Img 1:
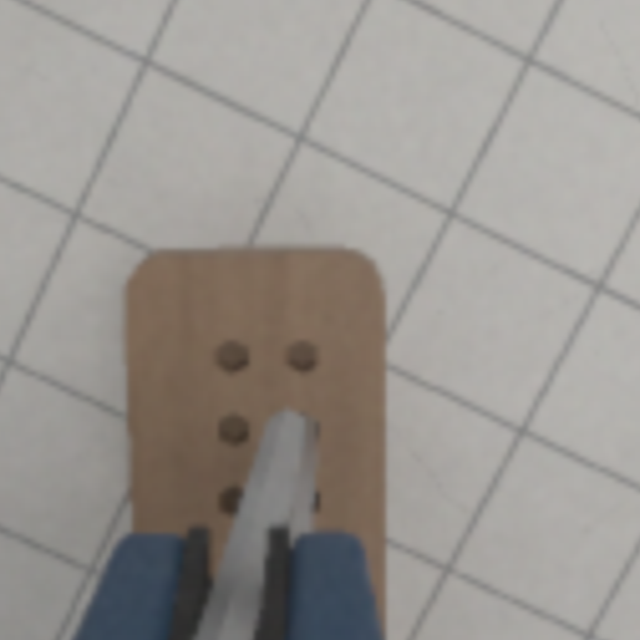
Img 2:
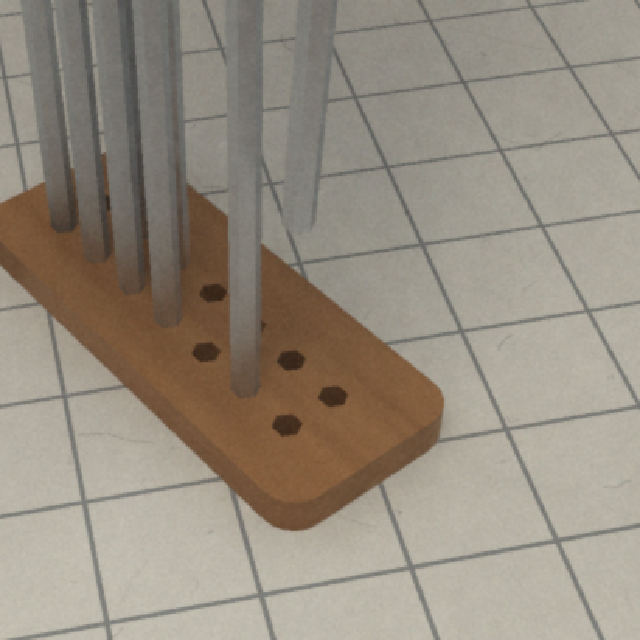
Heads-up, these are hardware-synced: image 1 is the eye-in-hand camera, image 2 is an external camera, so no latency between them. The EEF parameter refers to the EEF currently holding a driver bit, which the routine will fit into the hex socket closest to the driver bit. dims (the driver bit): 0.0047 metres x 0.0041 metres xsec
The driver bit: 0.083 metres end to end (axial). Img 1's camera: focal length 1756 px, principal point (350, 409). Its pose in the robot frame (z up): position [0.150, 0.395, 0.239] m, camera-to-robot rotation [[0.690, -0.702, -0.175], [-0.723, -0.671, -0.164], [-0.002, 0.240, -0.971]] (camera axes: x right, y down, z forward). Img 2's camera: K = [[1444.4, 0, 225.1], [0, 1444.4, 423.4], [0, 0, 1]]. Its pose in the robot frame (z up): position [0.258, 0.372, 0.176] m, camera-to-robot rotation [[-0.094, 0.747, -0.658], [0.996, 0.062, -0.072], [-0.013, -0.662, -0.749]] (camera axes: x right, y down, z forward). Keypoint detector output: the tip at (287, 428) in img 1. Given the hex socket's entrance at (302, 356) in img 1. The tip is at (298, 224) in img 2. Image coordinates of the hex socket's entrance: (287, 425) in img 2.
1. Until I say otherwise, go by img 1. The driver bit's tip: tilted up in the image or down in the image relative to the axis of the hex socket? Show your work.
Tip at (287, 428)
50 mm back along its center line: (252, 555)
If it were straight, that would be at (265, 576)
The difference has a component of 21.3 px up in the image
At about 11.23 px/mm, that's 21.3 / 11.23 = 1.9 mm
Its back end leans asin(1.9 / 50) = 2° that way, so its tip points down in the image
=> Down
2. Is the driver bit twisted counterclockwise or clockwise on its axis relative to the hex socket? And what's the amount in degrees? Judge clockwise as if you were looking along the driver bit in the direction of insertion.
0 degrees
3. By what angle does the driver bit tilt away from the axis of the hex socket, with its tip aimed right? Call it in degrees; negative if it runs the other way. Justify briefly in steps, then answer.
Tip at (287, 428)
50 mm back along its center line: (252, 555)
If it were straight, that would be at (265, 576)
The difference has a component of 13.3 px left
At about 11.82 px/mm, that's 13.3 / 11.82 = 1.1 mm
Its back end leans asin(1.1 / 50) = 1° that way, so its tip points right
=> 1
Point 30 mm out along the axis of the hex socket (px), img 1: (295, 409)
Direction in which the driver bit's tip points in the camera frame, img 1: [0.02, -0.20, 0.98]
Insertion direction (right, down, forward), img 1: [0.00, -0.24, 0.97]
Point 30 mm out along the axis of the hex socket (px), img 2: (291, 283)
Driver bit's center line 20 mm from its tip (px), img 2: (308, 102)
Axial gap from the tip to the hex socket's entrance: 40.8 mm
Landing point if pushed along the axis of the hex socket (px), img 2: (291, 425)
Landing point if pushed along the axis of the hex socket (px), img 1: (298, 352)
